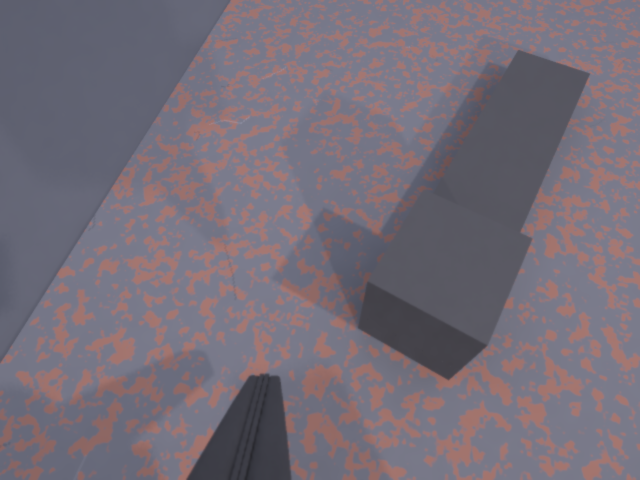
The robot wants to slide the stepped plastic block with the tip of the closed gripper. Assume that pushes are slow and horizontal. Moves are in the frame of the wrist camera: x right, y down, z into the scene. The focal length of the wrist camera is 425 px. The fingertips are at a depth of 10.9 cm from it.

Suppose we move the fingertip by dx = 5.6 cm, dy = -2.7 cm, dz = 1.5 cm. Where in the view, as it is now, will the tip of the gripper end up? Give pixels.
(464, 277)

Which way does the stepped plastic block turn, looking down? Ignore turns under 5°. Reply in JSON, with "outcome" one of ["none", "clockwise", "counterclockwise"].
{"outcome": "counterclockwise"}

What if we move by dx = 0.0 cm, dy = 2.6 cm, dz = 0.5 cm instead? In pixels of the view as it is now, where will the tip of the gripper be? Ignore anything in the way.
(267, 475)

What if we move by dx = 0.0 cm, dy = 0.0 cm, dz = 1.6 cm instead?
(272, 368)
